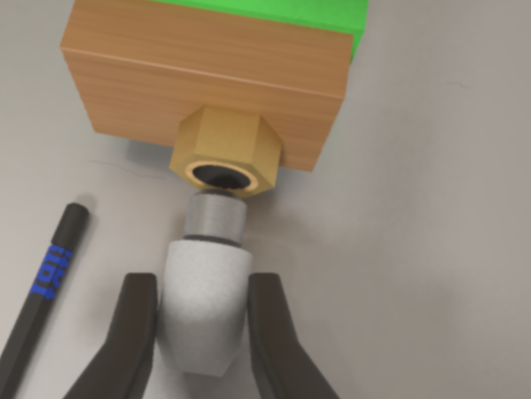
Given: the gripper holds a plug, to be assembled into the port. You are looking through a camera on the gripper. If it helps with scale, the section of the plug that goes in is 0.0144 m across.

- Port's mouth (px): (221, 177)
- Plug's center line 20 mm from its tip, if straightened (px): (203, 273)
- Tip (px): (219, 194)
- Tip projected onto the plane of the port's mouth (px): (221, 183)
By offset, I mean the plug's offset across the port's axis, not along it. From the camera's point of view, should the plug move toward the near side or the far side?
Toward the near side.
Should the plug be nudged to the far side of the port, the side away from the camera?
No
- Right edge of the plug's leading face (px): (239, 198)
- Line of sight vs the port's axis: 68°
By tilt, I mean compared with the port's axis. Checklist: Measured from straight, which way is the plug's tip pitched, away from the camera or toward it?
The tip is pitched 4° toward the camera.
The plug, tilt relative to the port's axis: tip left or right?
Left
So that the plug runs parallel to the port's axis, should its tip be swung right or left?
Right
